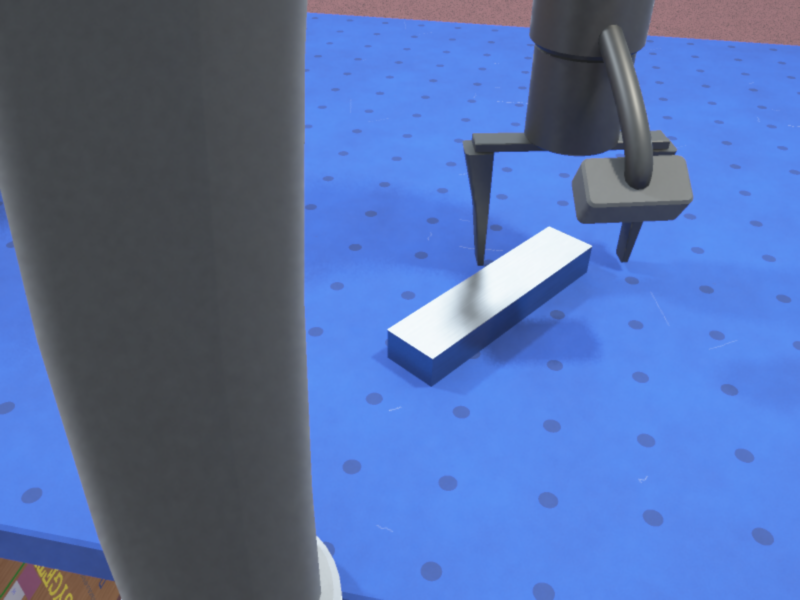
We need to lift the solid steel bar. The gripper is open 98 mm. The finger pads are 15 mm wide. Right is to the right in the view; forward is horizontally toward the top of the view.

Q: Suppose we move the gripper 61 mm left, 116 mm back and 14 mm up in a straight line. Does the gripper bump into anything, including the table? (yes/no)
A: yes
